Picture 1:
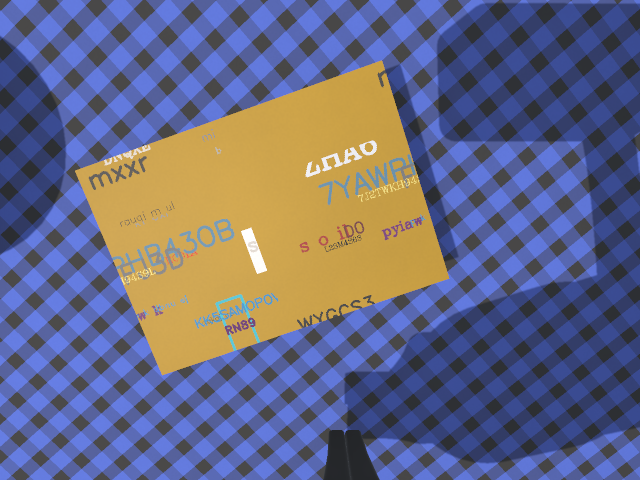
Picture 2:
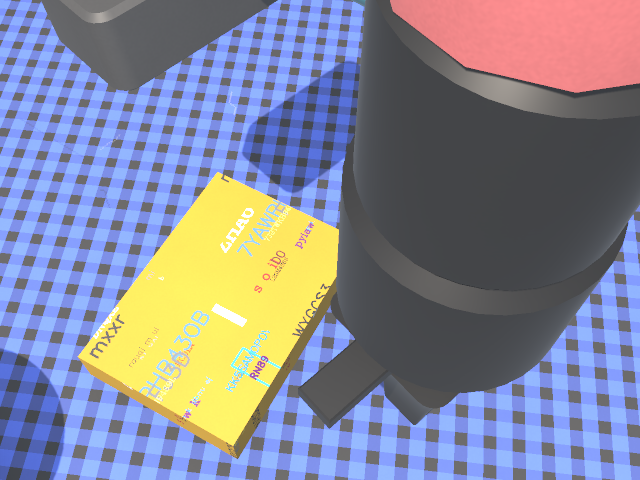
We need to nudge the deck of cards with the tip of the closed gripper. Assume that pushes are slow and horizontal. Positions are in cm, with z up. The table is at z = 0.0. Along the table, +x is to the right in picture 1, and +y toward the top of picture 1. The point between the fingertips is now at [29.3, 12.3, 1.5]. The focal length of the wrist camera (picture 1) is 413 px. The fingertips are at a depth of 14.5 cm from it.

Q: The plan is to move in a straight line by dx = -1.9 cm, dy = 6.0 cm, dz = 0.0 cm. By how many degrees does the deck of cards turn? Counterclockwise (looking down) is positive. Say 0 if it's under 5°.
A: 0

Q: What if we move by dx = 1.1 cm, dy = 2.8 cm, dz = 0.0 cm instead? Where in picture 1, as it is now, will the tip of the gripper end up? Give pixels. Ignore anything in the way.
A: [378, 373]
